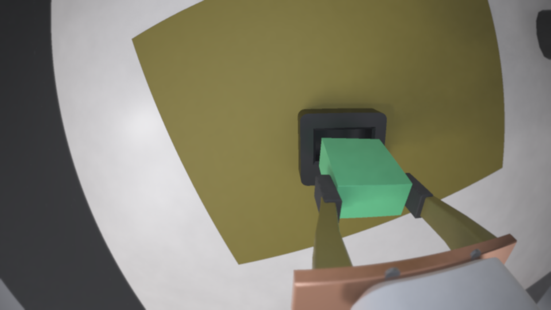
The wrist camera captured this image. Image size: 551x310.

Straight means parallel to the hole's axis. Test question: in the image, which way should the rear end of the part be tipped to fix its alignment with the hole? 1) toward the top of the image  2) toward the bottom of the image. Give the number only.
1

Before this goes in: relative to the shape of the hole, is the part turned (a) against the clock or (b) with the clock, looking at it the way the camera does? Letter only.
b

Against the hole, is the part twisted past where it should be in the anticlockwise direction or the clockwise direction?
clockwise
